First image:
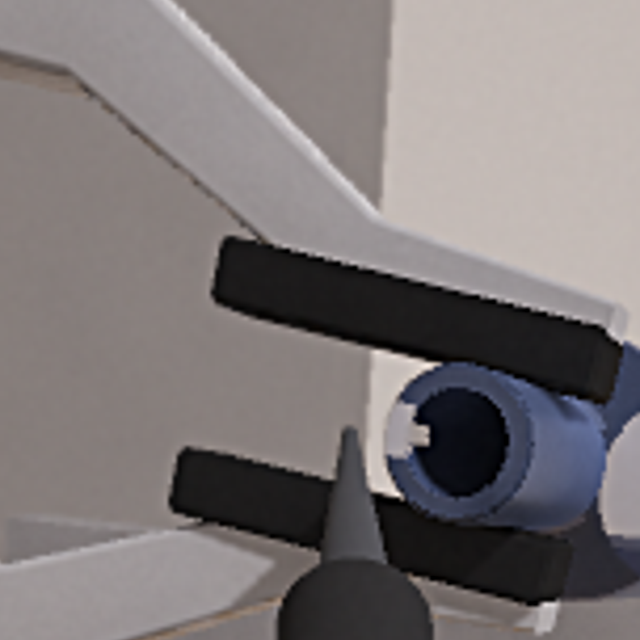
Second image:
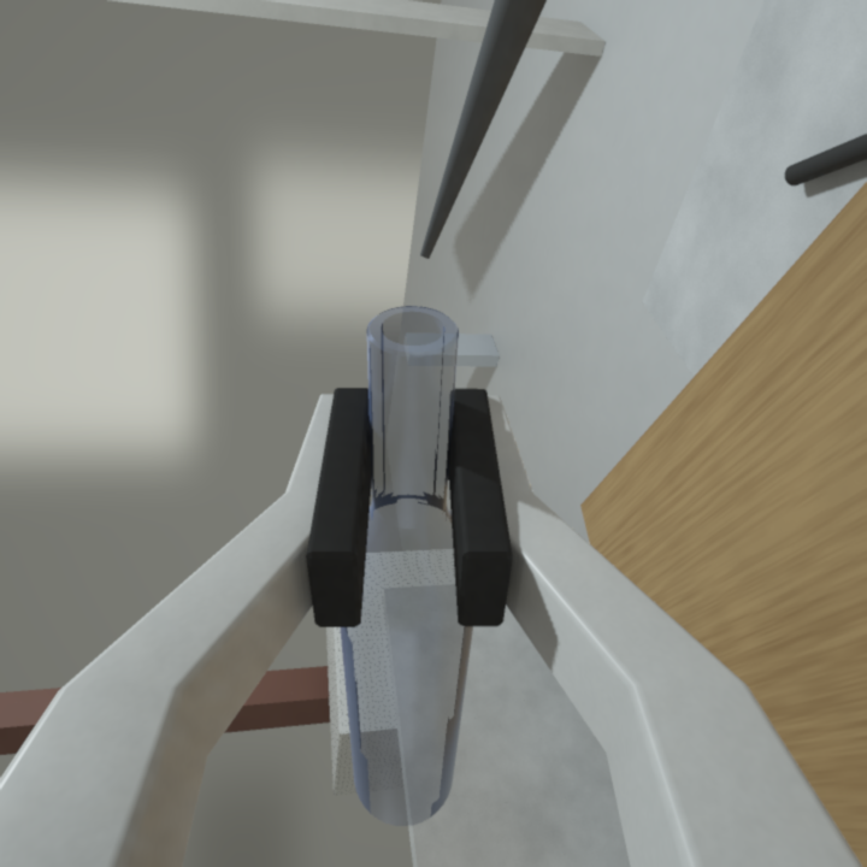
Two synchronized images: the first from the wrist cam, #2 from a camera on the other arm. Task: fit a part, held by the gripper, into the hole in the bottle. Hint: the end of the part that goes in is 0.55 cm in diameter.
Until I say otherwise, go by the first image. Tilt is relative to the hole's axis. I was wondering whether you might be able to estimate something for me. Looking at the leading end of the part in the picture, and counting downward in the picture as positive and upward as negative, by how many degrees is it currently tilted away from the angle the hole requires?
-24°

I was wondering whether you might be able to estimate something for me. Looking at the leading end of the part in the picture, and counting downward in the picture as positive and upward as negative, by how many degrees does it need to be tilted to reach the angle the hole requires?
+24°

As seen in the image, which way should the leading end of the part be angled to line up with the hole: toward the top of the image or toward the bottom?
bottom

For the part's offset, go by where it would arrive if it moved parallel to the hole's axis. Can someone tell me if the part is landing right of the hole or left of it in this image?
It's landing left of it.

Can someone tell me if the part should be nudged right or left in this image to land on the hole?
It should be nudged right.

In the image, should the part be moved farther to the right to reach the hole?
Yes

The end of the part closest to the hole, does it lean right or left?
It leans left.

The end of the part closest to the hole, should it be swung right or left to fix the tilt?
It should be swung right.

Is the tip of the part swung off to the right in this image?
No.
